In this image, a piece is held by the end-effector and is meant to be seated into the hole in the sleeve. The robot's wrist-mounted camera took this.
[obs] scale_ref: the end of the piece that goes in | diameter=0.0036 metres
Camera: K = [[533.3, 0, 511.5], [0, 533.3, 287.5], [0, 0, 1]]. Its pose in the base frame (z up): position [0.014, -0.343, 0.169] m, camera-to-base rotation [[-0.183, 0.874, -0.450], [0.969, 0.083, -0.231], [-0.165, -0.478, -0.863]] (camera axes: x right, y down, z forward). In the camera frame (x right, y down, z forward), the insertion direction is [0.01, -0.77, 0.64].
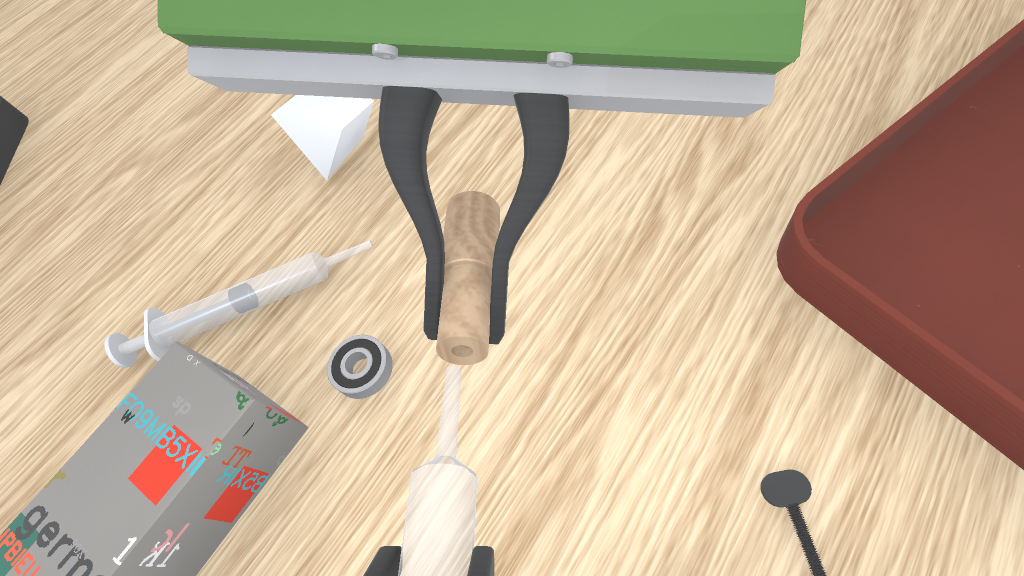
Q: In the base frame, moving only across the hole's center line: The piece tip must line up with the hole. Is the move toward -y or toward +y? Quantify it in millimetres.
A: 1 mm +y
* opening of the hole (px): (462, 351)
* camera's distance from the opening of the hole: 11.3 cm
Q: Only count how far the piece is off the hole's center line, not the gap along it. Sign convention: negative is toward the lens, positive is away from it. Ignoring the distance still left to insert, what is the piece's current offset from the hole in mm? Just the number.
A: -1
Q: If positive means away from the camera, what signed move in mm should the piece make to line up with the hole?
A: +1 mm
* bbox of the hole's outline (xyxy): [451, 345, 473, 357]
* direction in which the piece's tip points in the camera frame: [0.01, -0.77, 0.64]
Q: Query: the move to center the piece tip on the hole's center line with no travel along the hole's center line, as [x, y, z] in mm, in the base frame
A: [0.1, 1.0, -1.6]
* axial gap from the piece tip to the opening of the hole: 5 mm
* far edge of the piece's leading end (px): (453, 372)
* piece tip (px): (453, 369)
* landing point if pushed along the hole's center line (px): (455, 347)
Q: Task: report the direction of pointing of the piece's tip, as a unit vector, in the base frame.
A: [-0.96, -0.20, -0.19]
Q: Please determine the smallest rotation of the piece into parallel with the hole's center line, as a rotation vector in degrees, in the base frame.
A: [0, 0, 0]
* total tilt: 0°
